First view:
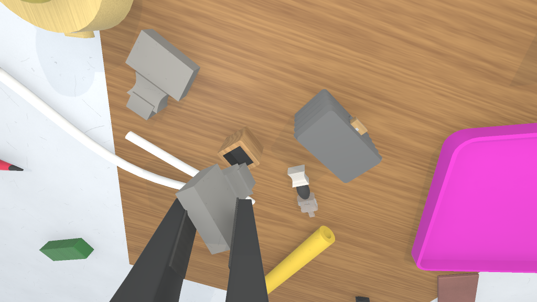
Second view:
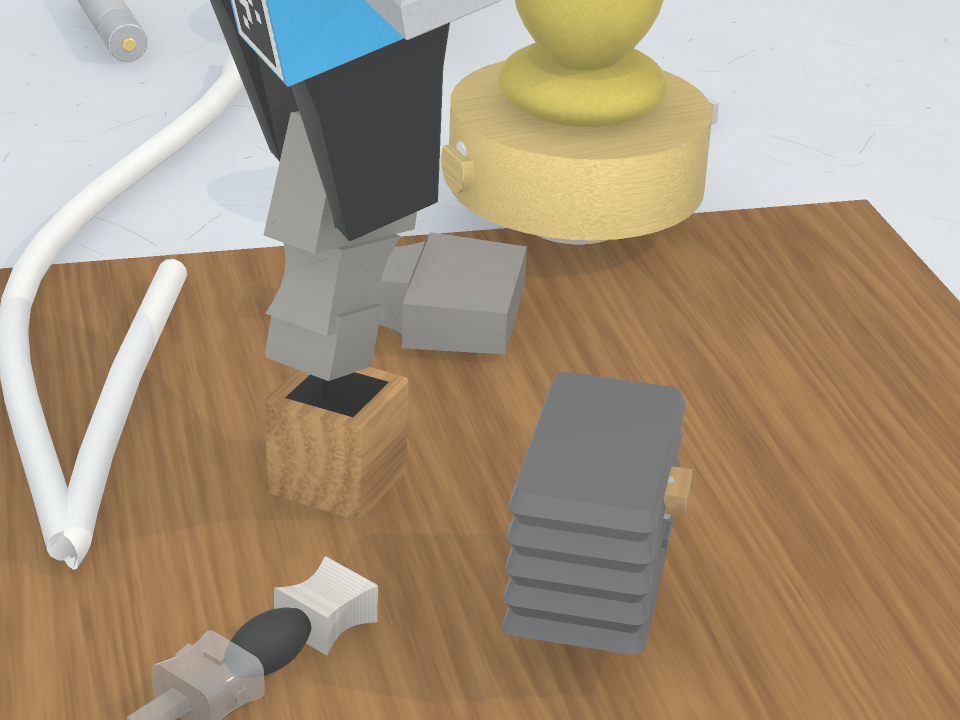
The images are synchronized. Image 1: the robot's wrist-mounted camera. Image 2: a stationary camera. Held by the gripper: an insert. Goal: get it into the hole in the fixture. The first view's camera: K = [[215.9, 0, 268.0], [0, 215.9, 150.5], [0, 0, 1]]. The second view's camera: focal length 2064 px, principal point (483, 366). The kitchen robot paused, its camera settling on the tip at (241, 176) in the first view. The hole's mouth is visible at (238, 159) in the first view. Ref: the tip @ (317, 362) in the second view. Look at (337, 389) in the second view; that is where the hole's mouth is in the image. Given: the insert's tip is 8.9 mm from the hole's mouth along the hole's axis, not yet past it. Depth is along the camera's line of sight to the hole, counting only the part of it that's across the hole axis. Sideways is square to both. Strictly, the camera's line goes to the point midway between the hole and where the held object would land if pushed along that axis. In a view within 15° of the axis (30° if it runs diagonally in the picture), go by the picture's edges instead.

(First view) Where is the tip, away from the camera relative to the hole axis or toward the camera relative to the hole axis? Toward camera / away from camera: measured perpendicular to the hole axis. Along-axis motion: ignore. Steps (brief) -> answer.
The first view: tip at (241, 176), hole at (238, 159)
The second view: tip at (317, 362), hole at (337, 389)
Let g be the gap along the axis, d the offset away from the first view's camera, and s the offset to the right in the first view
s ≈ 5.3 mm
In the first view it looks 8.5 mm out along the axis: 0.61 g + 0.79 d - 0.03 s = 8.5
In the second view it looks 4.7 mm out along the axis: 0.85 g - 0.06 d - 0.52 s = 4.7
Solving: g = 9.1 mm, d = 4.0 mm
Answer: away
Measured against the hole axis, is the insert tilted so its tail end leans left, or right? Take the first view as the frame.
left
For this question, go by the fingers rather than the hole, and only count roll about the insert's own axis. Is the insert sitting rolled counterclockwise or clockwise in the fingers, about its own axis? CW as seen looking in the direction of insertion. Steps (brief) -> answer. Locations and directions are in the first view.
Across its tip, its midline runs from (236, 166) to (246, 185)
Square in the fingers, that would run from (240, 165) to (241, 185)
So it's rolled about 27° counterclockwise
Answer: counterclockwise
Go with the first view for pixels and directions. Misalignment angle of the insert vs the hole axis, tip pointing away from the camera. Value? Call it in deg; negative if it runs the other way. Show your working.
Tip at (241, 176)
30 mm back along its center line: (219, 202)
If it were straight, that would be at (226, 216)
The difference has a component of 8.4 px toward the camera
At about 1.45 px/mm, that's 8.4 / 1.45 = 5.8 mm
Its tail end leans asin(5.8 / 30) = 11° that way, so its tip points away from the camera
Answer: 11
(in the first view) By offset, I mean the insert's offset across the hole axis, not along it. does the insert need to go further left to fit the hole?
yes
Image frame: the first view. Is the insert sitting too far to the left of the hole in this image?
No
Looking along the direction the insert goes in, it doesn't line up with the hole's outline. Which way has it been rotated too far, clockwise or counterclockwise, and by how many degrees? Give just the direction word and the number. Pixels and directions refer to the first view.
clockwise 5
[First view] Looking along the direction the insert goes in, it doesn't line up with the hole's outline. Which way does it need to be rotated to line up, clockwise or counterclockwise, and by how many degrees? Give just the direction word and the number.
counterclockwise 5
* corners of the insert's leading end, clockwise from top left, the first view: (227, 170), (245, 162), (255, 181), (237, 188)
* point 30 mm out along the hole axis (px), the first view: (223, 193)
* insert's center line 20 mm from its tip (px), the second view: (337, 252)
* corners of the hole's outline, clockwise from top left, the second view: (284, 397), (322, 363), (389, 381), (353, 417)
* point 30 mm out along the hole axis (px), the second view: (337, 239)
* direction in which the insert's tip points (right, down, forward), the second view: [-0.19, 0.93, 0.30]
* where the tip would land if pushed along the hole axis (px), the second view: (317, 406)
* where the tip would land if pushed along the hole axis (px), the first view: (244, 166)
